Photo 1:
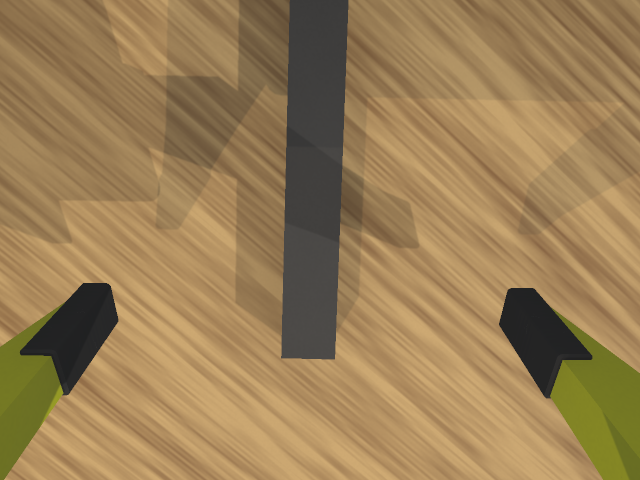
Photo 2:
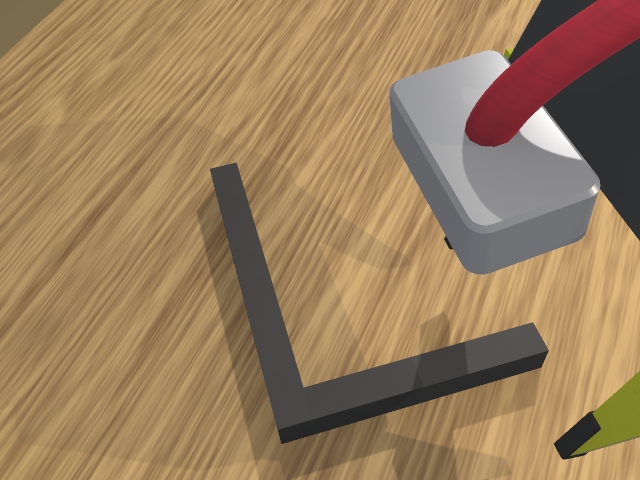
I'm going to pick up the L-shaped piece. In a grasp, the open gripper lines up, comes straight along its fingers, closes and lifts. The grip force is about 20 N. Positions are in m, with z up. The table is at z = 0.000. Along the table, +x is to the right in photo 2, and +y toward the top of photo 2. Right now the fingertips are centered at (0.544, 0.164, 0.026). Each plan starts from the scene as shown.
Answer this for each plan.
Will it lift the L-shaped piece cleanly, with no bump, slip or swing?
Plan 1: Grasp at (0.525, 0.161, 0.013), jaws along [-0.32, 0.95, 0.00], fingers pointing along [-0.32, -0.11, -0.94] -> Yes.
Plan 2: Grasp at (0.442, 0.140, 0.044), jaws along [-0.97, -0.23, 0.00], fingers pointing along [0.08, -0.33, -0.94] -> No.
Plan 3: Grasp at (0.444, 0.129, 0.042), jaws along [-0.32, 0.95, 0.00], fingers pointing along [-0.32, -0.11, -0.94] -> No.
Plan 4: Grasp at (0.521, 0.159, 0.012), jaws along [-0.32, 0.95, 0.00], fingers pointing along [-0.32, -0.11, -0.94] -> Yes.
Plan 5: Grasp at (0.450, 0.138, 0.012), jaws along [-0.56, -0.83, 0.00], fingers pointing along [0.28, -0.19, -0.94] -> Yes.
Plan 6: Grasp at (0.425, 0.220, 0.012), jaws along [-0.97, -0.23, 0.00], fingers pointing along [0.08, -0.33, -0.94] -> Yes.
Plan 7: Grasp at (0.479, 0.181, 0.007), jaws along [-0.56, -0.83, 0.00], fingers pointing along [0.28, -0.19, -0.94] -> No.
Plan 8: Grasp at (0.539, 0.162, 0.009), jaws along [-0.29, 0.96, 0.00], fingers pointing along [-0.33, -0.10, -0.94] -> Yes.
